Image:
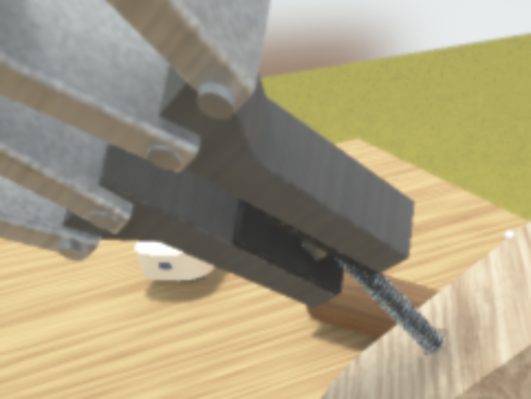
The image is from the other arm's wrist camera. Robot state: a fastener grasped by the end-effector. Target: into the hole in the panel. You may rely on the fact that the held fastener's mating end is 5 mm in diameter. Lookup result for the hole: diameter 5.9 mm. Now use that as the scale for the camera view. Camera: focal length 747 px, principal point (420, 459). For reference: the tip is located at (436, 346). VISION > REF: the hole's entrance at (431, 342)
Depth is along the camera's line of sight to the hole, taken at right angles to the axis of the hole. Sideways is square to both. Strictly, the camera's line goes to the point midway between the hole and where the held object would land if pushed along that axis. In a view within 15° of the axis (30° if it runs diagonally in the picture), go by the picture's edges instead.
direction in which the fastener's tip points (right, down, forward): [0.65, 0.59, 0.48]
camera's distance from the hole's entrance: 16.1 cm
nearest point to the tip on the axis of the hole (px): (427, 338)
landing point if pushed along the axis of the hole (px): (440, 350)
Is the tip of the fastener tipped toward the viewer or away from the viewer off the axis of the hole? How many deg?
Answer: 0°
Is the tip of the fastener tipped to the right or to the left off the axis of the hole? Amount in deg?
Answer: 0°
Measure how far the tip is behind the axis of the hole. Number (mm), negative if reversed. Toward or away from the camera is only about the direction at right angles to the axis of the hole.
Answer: -6.5
